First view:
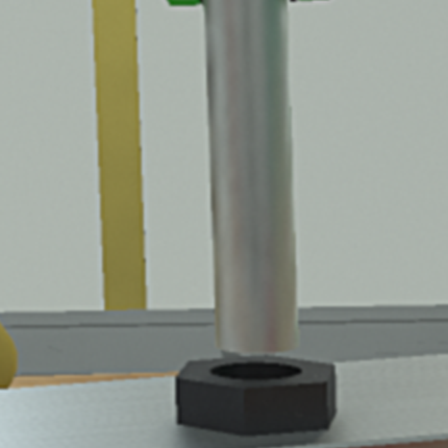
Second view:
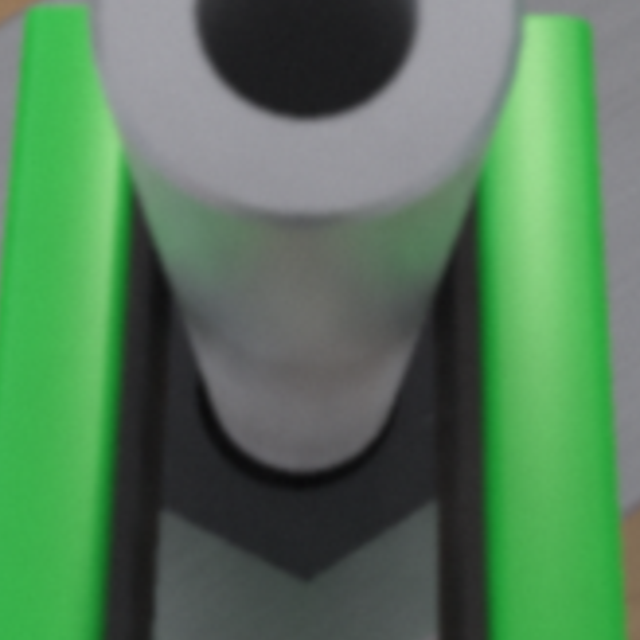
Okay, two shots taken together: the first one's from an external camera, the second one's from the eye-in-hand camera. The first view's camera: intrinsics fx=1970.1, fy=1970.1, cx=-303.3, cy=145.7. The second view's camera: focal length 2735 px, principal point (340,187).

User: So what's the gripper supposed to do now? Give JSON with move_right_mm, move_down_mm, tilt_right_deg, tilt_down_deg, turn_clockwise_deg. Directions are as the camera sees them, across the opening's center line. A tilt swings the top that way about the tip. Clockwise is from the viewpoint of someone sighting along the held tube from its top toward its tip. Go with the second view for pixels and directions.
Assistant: {"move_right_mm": -0.3, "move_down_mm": 0.3, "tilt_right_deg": 0, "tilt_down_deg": 0, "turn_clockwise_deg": 0}
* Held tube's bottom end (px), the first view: (257,345)
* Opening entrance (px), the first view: (255,370)
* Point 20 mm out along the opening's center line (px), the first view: (250,210)
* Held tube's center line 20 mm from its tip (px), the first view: (251,185)
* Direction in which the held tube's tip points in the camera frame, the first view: [0.06, 0.99, 0.08]
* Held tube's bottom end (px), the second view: (302,377)
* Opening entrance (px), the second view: (297,388)
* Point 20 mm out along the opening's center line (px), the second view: (298,349)
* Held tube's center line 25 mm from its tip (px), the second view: (303,324)
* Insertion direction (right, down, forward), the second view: [-0.02, 0.17, 0.99]
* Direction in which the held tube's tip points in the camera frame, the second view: [-0.01, 0.16, 0.99]
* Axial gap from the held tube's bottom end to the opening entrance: 3 mm
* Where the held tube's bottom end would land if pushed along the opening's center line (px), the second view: (302,383)
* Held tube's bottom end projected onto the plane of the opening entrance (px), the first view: (258,370)
